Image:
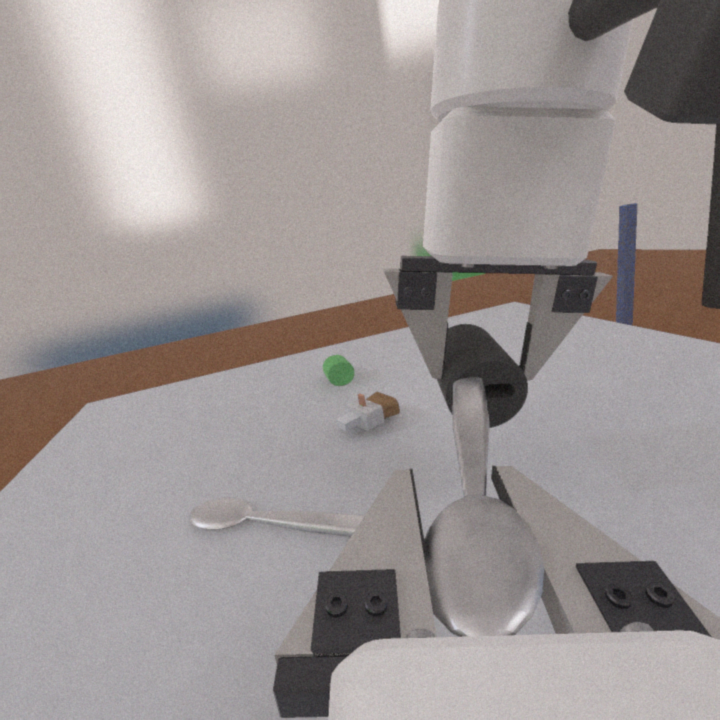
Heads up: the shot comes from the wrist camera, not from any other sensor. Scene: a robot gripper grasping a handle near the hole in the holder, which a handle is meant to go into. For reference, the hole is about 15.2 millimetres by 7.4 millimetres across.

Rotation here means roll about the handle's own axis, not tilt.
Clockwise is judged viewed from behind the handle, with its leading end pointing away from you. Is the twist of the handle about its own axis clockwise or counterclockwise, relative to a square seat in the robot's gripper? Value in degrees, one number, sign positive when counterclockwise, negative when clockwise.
12

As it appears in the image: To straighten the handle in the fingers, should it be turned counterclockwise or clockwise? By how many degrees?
12° clockwise

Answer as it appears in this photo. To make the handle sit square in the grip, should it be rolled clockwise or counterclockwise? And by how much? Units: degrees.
12° clockwise

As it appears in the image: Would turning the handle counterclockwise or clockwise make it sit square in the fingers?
Clockwise
